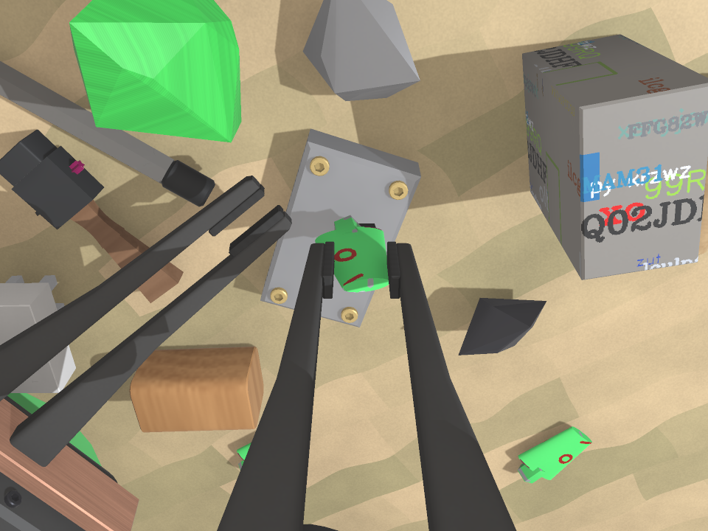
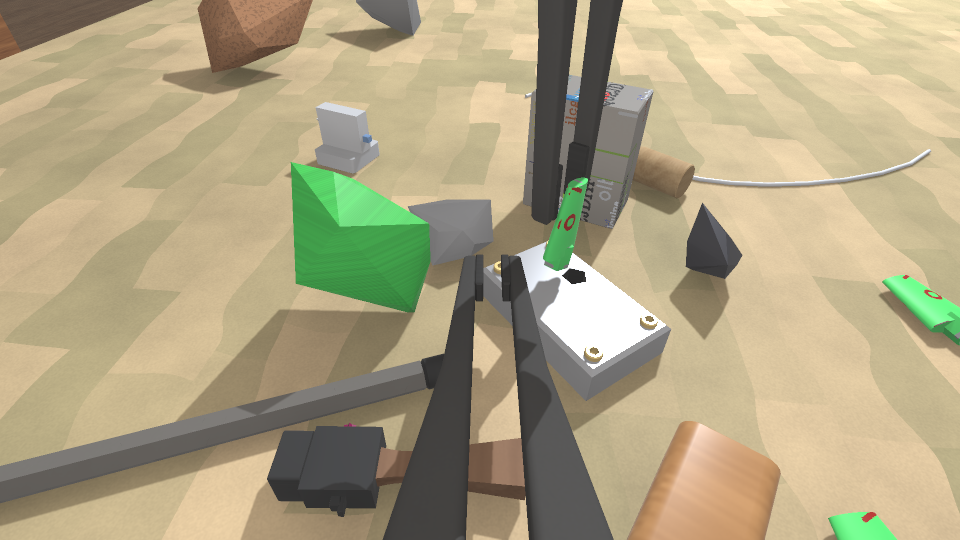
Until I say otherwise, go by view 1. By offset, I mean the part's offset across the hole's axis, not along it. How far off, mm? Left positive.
6.0 mm
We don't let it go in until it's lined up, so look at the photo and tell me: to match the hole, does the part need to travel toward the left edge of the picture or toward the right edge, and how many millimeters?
Toward the right edge, 6.0 mm
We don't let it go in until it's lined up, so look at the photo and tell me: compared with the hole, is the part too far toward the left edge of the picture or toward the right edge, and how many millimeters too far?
Toward the left edge, 6.0 mm
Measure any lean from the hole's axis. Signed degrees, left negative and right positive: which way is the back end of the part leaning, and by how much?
+11°
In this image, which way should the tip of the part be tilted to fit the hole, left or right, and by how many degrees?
Right, 11 degrees
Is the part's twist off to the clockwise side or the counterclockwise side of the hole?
counterclockwise
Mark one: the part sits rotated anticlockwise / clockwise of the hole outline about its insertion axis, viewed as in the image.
anticlockwise
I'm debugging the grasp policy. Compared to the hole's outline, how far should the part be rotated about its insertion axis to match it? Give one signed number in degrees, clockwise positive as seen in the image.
20°
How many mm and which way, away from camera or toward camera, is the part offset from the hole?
5.5 mm toward the camera.
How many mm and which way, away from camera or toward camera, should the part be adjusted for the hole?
5.5 mm away from the camera.
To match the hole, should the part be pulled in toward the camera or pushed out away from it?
Pushed out
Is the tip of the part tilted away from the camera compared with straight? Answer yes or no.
no
